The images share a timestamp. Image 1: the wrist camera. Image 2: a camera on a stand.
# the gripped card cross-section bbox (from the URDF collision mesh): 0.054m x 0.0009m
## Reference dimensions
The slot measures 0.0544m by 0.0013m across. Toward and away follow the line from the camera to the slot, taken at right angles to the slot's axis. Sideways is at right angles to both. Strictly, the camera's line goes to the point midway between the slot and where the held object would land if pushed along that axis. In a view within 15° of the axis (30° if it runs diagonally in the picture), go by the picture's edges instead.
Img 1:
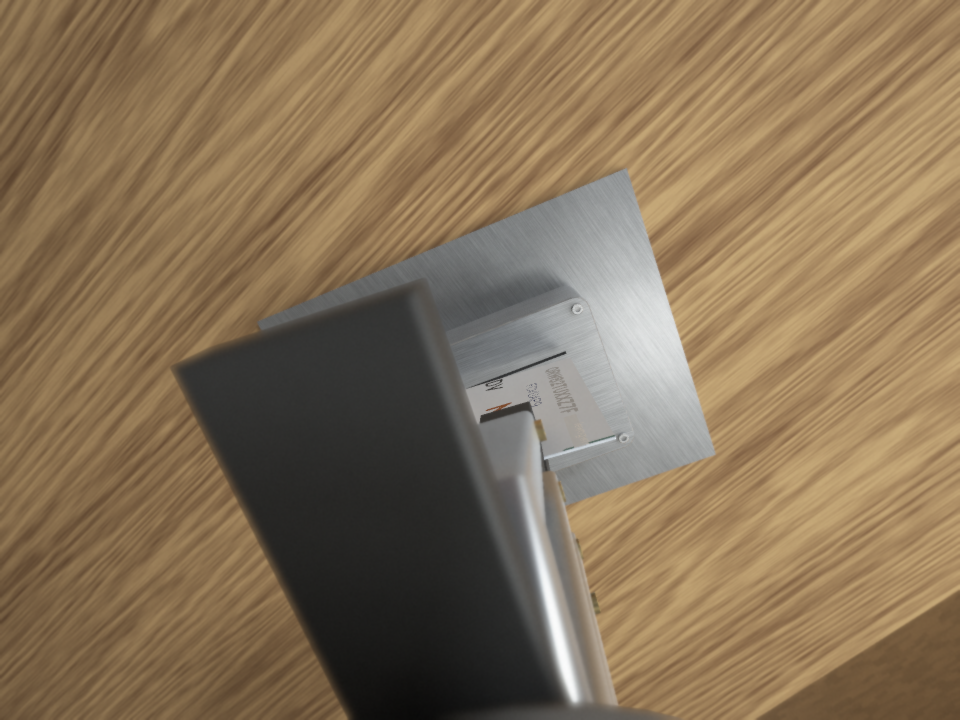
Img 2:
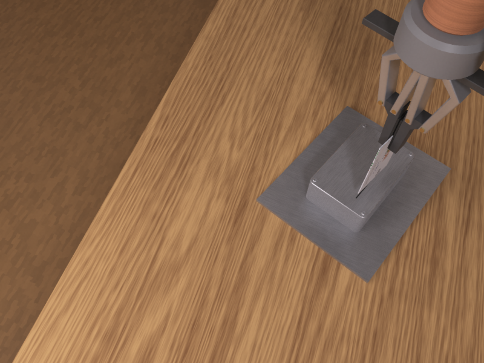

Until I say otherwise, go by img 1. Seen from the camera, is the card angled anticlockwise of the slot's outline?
No
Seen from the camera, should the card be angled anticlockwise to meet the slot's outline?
Yes
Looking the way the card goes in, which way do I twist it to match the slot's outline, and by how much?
Counterclockwise, 4°
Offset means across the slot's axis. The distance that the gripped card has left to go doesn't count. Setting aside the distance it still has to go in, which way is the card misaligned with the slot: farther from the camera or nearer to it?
Nearer
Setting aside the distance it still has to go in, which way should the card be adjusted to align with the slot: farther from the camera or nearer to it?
Farther
